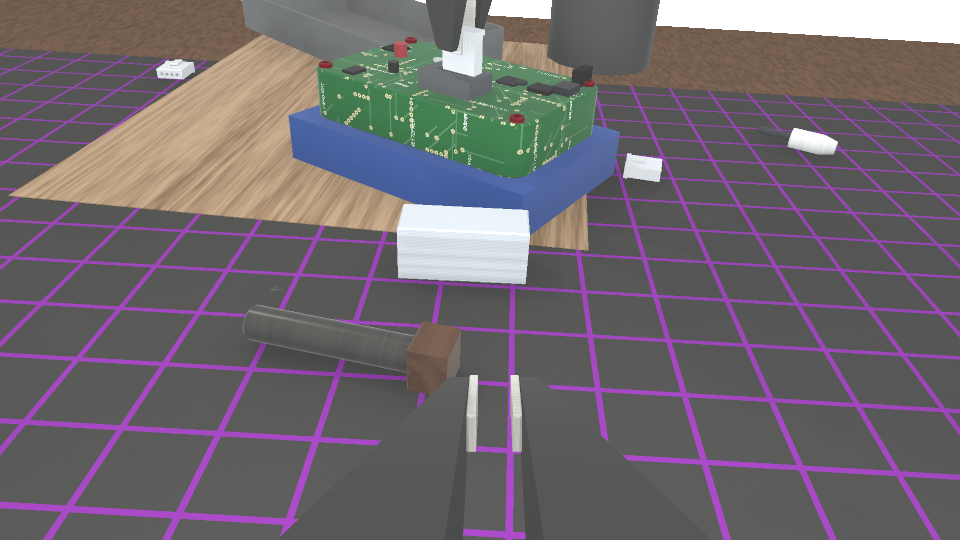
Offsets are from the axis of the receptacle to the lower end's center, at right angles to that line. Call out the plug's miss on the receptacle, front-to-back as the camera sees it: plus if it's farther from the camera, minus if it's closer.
-14 mm
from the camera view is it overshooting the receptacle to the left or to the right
to the right
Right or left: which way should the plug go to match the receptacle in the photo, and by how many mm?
Left, 3 mm
